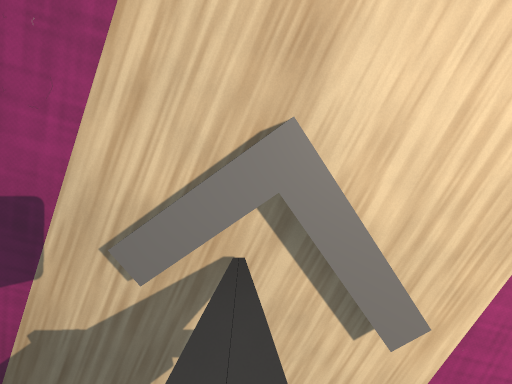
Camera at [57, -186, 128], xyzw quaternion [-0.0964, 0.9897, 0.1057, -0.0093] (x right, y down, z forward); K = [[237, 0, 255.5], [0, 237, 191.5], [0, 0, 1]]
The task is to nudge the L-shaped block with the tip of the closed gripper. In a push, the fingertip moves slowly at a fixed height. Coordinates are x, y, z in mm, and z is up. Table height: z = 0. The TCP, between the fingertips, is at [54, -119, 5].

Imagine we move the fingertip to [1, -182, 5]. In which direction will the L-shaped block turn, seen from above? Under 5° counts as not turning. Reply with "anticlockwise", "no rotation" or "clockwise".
no rotation

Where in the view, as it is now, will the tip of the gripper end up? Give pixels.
[360, 170]
